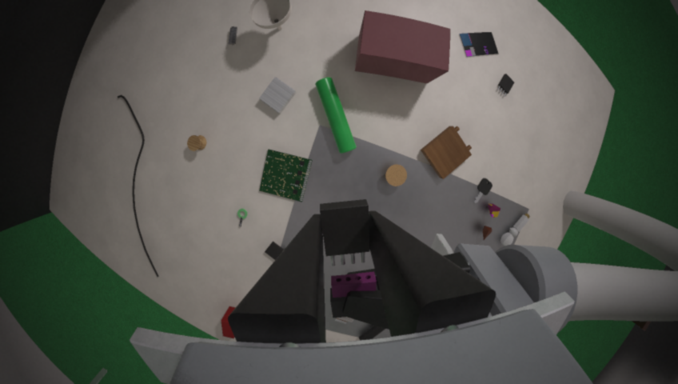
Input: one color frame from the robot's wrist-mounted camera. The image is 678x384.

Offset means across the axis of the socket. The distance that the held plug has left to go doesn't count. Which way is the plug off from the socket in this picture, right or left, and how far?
Left, 1.9 mm
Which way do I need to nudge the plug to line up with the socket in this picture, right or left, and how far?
Right, 1.9 mm
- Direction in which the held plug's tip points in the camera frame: [0.08, 0.90, 0.43]
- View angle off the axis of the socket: 47 deg
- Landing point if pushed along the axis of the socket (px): x=349, y=275
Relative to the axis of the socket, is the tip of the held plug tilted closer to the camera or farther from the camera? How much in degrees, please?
Farther, 1 deg
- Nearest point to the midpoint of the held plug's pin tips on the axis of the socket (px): x=352, y=266
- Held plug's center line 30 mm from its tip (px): x=344, y=212
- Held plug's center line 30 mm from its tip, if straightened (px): x=344, y=211
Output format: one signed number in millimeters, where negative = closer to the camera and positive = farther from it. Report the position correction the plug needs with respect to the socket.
-2.8
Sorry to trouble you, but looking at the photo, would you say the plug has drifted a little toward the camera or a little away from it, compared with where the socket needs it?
away
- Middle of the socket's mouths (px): x=353, y=278
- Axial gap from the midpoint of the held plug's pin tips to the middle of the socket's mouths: 8.2 mm
